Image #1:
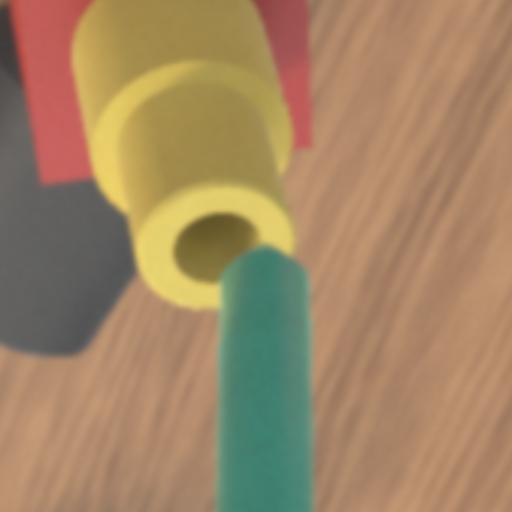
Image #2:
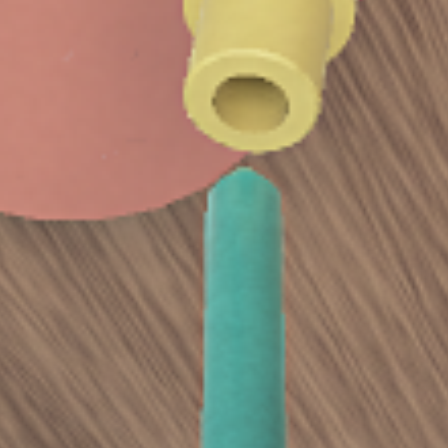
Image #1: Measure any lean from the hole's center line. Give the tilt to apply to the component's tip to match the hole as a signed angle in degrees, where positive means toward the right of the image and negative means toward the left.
-9°

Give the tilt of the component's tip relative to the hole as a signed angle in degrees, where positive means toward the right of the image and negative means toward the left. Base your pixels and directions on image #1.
+9°

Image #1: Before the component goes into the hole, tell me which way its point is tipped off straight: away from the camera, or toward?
Away

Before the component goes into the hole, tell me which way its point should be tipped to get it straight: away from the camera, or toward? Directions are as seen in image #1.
Toward

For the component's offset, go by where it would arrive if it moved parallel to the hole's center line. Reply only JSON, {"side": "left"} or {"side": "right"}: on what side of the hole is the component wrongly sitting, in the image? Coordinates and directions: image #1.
{"side": "right"}

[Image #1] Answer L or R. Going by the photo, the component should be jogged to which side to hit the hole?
L

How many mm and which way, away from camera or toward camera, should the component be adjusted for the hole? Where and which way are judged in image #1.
2.4 mm away from the camera.
